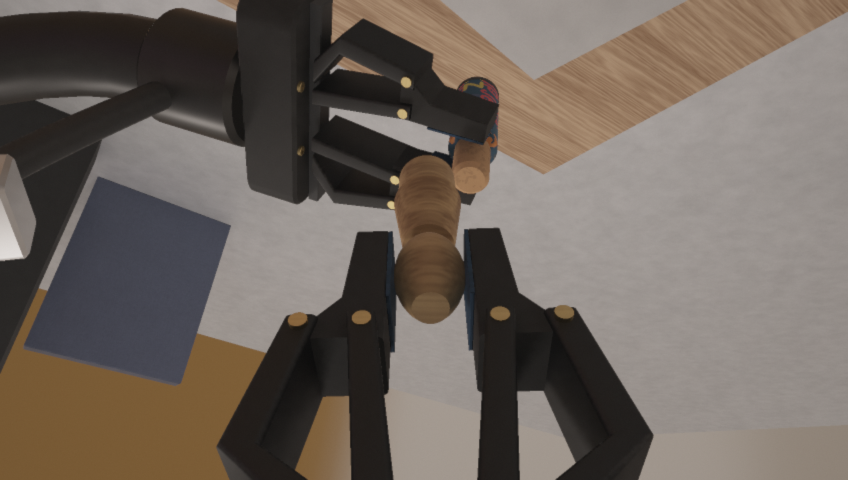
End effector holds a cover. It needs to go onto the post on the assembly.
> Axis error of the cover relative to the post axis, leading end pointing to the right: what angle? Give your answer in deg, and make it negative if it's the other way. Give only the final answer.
-5

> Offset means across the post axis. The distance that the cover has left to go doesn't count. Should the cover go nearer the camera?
No

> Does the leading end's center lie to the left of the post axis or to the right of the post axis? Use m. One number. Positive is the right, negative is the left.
-0.0176

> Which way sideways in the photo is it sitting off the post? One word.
left

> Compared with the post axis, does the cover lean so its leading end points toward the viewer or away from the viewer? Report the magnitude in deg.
Away, 11 deg

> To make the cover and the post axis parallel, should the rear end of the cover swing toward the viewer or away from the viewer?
Away

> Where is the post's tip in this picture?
(470, 179)

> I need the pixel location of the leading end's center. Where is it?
(426, 181)

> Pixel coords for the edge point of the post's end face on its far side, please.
(468, 192)

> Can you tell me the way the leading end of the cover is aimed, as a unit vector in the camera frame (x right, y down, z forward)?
[-0.01, -0.47, 0.88]

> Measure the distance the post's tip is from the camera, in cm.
27.1 cm

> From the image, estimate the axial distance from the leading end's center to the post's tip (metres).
0.0245 m

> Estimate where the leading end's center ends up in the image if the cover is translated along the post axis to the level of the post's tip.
(432, 150)
